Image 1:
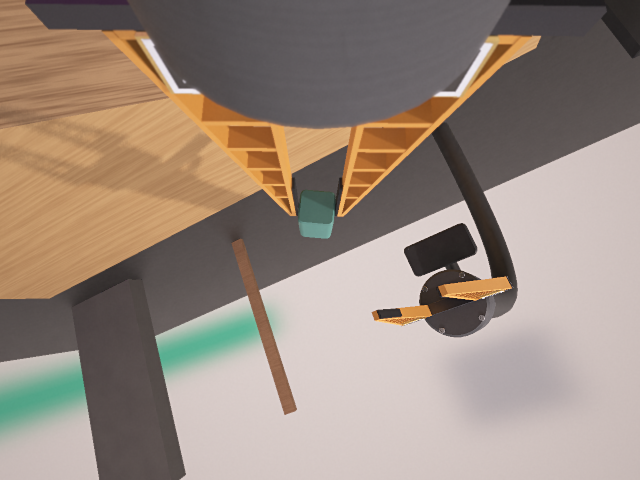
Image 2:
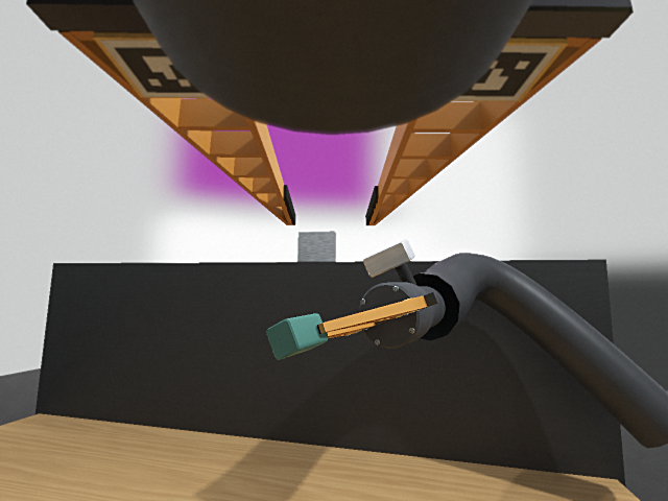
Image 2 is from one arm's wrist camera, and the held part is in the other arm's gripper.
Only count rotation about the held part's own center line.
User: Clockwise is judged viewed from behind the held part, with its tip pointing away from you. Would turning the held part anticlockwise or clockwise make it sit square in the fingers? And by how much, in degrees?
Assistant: 5° anticlockwise
